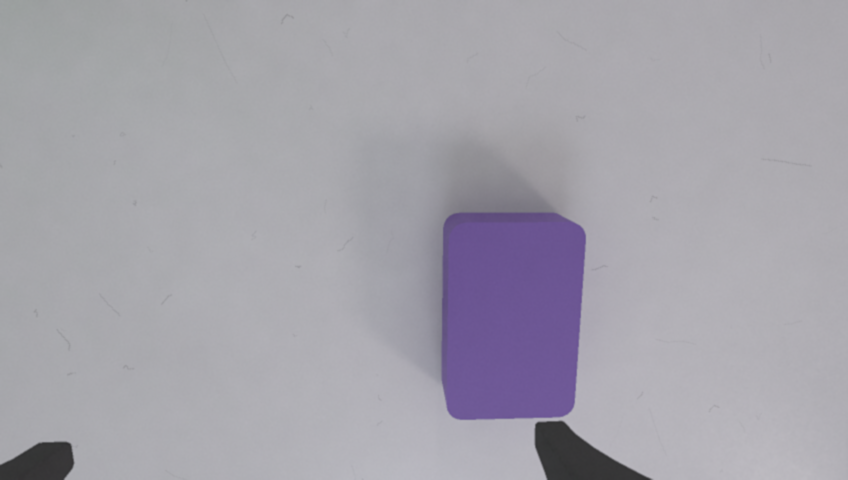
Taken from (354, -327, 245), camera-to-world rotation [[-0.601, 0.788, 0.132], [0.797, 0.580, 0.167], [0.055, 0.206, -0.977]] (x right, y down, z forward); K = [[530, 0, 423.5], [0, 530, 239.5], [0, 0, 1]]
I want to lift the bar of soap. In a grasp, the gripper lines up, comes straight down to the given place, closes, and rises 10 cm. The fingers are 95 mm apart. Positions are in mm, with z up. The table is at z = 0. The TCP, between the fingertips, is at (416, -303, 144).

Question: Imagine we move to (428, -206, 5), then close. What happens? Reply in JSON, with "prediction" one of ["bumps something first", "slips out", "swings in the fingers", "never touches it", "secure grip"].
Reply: {"prediction": "slips out"}

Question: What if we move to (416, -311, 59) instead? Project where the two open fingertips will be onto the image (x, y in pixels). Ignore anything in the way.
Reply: (195, 300) and (458, 292)

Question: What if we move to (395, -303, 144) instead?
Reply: (126, 376) and (597, 360)
